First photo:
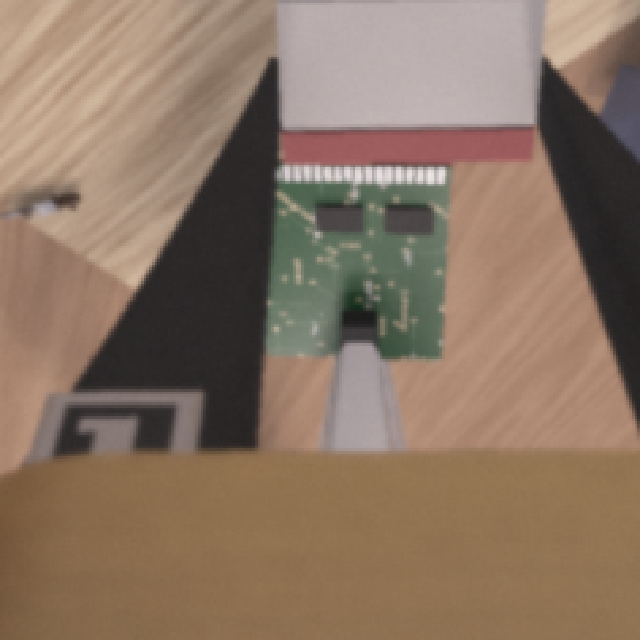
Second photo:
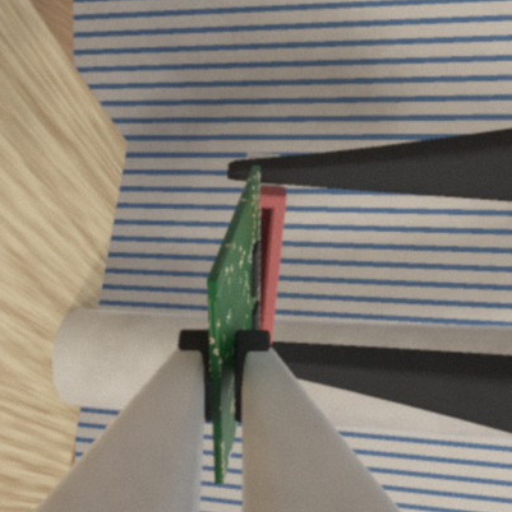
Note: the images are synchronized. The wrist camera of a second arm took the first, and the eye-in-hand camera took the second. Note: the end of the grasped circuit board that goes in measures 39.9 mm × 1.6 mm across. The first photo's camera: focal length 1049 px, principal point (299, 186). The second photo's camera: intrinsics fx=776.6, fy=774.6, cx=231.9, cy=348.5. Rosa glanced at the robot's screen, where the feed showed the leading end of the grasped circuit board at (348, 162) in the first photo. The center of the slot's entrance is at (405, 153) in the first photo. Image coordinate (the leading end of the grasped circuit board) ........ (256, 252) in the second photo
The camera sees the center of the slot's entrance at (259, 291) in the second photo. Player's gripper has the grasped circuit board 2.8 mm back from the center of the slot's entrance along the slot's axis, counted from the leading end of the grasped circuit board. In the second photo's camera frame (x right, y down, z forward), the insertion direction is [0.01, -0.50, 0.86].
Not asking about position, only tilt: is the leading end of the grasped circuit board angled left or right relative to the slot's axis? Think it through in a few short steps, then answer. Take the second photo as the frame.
Leading end at (256, 252)
50 mm back along its center line: (221, 369)
If it were straight, that would be at (263, 368)
The difference has a component of 41.4 px left
At about 5.89 px/mm, that's 41.4 / 5.89 = 7.0 mm
Its rear end leans asin(7.0 / 50) = 8° that way, so its leading end points right
Answer: Right

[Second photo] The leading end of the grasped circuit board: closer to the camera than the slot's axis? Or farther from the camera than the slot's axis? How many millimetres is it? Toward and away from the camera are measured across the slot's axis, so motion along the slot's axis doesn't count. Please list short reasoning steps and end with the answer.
The second photo: leading end at (256, 252), slot at (259, 291)
The first photo: leading end at (348, 162), slot at (405, 153)
Let g be the gap along the axis, d the offset away from the second photo's camera, and s the offset to the right in the second photo
s ≈ -0.1 mm
In the second photo it looks -8.8 mm out along the axis: 0.44 g + 0.9 d = -8.8
In the first photo it looks 2.1 mm out along the axis: 0.87 g + 0.03 d + 0.49 s = 2.1
Solving: g = 2.9 mm, d = -11.2 mm
Answer: 11.2 mm closer

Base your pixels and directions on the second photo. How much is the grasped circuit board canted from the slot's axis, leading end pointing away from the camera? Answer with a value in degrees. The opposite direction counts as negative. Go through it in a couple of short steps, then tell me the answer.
Leading end at (256, 252)
50 mm back along its center line: (221, 369)
If it were straight, that would be at (263, 368)
The difference has a component of 0.2 px farther from the camera
At about 5.0 px/mm, that's 0.2 / 5.0 = 0.0 mm
Its rear end leans asin(0.0 / 50) = 0° that way
Answer: 0

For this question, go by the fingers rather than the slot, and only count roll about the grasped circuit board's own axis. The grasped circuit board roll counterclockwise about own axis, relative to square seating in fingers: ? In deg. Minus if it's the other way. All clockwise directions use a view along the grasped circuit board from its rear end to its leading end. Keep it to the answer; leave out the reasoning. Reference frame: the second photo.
1

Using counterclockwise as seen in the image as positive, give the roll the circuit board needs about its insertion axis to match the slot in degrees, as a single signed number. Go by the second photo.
-5

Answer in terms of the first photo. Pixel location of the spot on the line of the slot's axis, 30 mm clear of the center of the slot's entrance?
(402, 279)

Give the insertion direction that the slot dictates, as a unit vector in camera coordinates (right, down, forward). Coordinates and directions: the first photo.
[-0.03, -0.85, -0.52]

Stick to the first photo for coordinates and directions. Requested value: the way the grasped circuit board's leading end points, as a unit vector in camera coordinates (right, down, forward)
[-0.05, -0.77, -0.63]

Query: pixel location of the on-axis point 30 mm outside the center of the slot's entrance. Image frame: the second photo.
(262, 356)

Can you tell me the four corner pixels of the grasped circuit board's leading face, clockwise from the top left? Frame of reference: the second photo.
(253, 165), (260, 166), (260, 329), (253, 328)

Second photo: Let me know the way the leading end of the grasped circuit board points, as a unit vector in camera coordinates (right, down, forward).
[0.15, -0.51, 0.85]

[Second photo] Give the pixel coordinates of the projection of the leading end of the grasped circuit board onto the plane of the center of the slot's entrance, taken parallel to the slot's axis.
(256, 247)

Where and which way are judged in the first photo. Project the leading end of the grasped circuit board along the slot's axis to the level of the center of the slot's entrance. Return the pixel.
(348, 150)

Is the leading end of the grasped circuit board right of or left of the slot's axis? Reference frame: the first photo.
Left
